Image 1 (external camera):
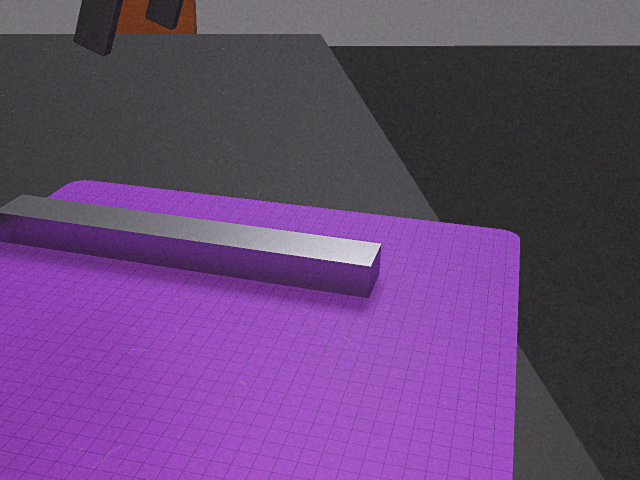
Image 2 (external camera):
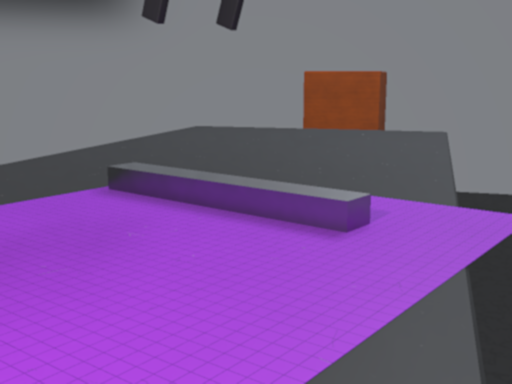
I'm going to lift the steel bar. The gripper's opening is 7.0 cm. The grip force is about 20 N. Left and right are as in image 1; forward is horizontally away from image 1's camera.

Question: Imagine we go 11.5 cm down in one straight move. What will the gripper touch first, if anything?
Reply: Nothing
